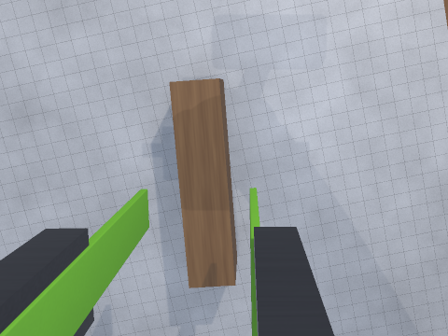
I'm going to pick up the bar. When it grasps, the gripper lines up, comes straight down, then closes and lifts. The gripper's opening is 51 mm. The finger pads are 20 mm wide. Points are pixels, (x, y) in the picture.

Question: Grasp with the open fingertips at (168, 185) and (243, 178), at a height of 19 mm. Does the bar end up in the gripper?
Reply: Yes.
